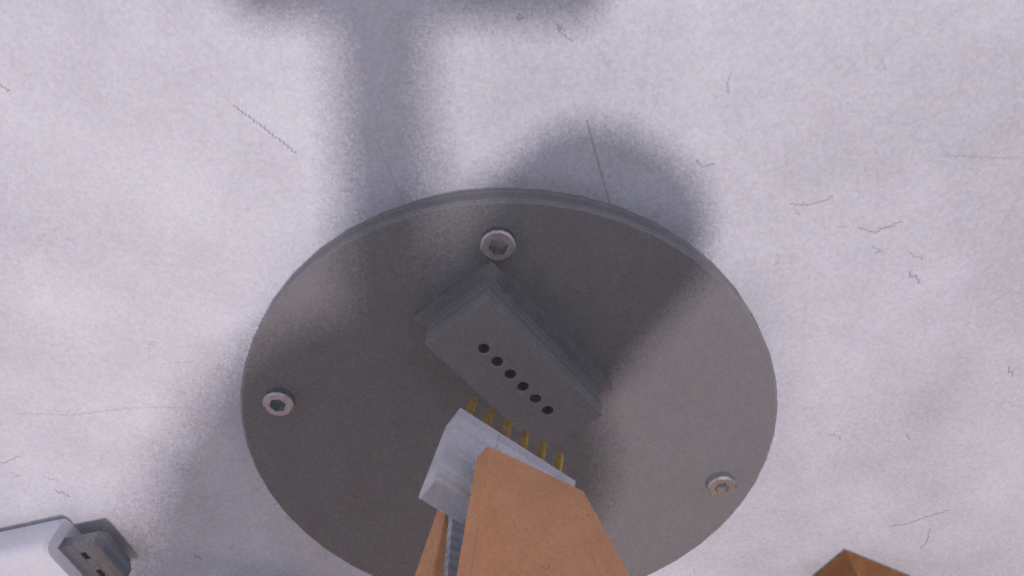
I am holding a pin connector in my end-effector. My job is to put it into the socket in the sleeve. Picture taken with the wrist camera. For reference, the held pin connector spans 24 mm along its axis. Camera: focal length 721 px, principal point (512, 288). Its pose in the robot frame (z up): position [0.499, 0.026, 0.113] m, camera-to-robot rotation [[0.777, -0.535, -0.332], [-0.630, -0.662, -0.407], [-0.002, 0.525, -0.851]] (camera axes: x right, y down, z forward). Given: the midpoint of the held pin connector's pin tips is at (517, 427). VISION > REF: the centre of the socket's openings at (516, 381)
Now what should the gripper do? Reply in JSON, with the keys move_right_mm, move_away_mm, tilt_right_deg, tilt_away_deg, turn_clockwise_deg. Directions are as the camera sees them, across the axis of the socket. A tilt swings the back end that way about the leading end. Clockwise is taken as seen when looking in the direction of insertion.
{"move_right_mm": 0.0, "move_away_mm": -4.3, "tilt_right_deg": 8, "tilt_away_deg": 6, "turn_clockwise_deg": 18}
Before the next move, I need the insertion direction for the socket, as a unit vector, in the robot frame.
[0.00, 0.00, -1.00]
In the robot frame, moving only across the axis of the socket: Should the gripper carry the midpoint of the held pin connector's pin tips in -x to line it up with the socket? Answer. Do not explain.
no
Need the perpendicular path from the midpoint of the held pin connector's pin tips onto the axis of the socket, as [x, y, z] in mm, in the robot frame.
[2.7, 3.4, 0.0]
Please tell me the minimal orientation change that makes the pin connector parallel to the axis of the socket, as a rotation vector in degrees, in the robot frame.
[10, 3, 0]
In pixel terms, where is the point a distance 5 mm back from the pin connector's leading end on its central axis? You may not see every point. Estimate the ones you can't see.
(512, 446)
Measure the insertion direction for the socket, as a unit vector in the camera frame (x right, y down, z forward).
[0.00, -0.52, 0.85]
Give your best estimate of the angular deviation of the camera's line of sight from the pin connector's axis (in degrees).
37
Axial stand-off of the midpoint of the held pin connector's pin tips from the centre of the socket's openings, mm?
7.0 mm
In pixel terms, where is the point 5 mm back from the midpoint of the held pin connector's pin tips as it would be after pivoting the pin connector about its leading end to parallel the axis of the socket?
(517, 449)
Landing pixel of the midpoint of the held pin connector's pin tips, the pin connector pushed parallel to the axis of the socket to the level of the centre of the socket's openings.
(517, 400)
